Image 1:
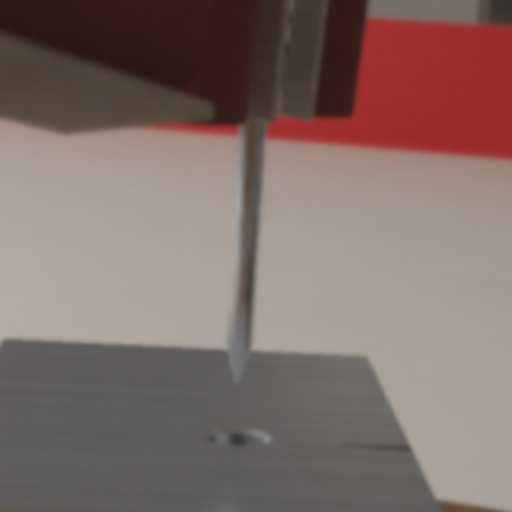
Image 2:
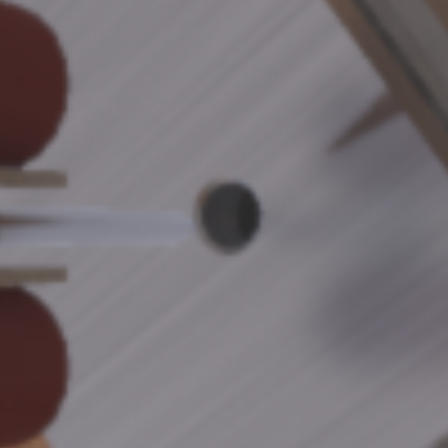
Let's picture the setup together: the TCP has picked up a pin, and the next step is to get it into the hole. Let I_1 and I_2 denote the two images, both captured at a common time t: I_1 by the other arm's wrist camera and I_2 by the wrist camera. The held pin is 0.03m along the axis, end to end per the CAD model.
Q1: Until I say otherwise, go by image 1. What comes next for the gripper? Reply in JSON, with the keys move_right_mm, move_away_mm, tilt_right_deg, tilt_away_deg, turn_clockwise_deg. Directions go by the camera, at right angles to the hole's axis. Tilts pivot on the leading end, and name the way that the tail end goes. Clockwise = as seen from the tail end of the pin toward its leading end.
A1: {"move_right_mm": 0.3, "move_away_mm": 0.9, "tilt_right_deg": 0, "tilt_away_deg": 0, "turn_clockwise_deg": 0}

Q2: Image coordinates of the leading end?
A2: [237, 382]

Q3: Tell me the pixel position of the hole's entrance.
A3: [237, 436]

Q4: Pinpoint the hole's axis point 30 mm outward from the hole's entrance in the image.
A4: [256, 109]

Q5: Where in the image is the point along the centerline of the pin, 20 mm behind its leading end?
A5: [250, 162]

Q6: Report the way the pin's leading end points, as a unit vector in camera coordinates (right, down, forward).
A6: [-0.06, 0.95, 0.31]

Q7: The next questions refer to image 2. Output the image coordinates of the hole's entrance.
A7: [227, 215]

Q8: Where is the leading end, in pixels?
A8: [198, 226]

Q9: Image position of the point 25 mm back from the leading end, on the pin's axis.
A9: [5, 227]

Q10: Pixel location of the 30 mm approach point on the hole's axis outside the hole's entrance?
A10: [6, 212]

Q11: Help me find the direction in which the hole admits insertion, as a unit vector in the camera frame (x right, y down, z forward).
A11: [0.55, -0.05, 0.84]

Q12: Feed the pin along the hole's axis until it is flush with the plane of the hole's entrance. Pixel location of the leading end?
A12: [230, 226]

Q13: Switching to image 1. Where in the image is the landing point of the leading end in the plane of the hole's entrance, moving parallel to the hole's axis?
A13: [233, 438]

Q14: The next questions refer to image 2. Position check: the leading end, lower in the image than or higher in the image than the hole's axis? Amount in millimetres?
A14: lower, 1 mm

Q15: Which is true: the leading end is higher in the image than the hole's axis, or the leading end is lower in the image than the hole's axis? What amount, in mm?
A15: lower, 1 mm
